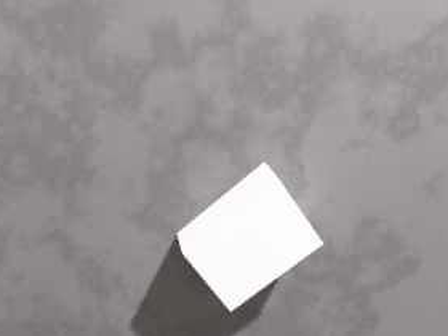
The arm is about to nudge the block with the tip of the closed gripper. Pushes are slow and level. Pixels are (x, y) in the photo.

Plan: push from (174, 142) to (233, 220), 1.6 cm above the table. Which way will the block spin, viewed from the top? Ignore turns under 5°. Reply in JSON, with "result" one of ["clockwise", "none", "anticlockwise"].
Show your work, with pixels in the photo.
In the photo, it goes mostly down.
The center of mass is at (247, 238).
The push's line passes through the center of mass.
Pushing down, through the center of mass, slides it with almost no turn.
Answer: {"result": "none"}
